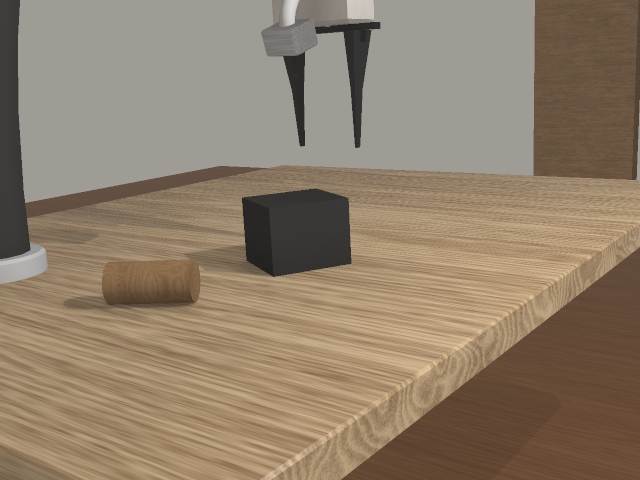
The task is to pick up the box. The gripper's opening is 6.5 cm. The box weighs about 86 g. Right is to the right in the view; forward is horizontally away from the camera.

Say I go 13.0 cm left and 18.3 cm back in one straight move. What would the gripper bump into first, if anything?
Nothing
